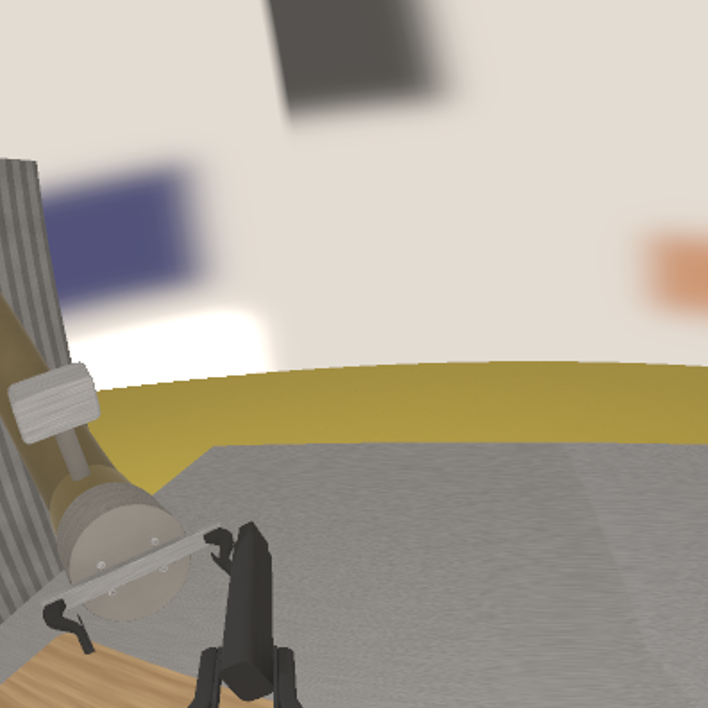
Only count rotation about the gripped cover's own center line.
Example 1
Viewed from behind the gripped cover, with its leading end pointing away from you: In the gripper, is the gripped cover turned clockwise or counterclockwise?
Counterclockwise
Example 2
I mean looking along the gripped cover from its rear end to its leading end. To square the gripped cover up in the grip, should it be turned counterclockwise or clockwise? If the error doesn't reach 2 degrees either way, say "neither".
Clockwise
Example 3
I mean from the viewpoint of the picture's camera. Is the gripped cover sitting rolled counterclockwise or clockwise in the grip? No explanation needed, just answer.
Counterclockwise
